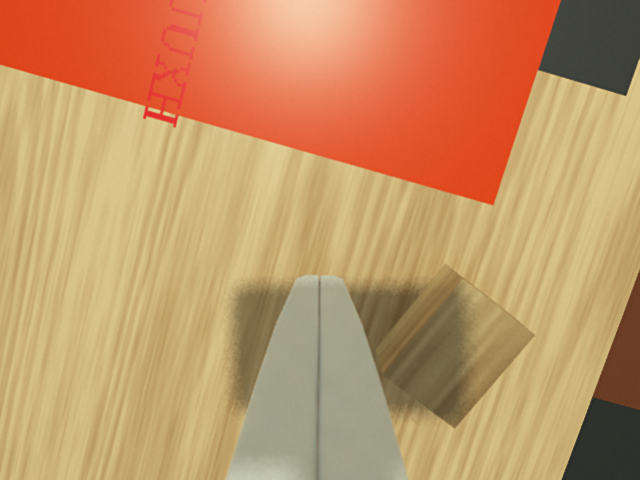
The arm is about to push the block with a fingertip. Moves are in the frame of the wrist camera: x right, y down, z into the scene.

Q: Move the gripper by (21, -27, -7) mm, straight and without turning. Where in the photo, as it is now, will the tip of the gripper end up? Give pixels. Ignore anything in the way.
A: (414, 162)

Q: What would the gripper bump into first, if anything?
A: Nothing

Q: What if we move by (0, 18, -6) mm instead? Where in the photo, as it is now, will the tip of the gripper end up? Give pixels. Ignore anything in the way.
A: (319, 363)
